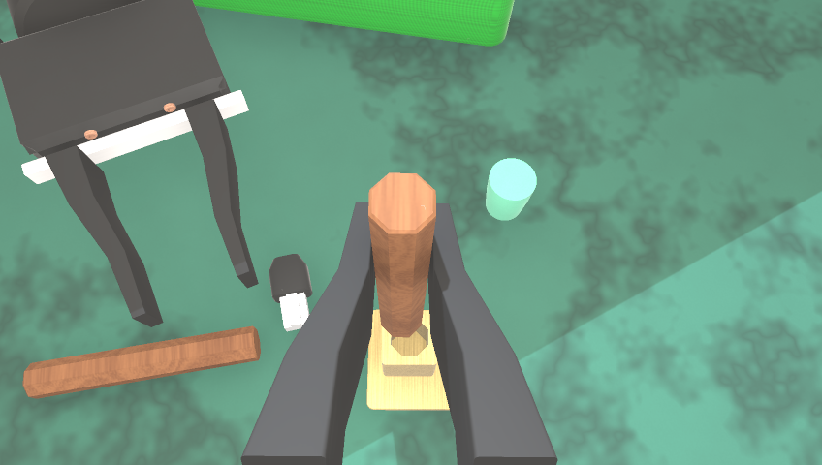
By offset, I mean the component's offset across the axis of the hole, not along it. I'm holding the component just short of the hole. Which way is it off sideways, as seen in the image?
Left.
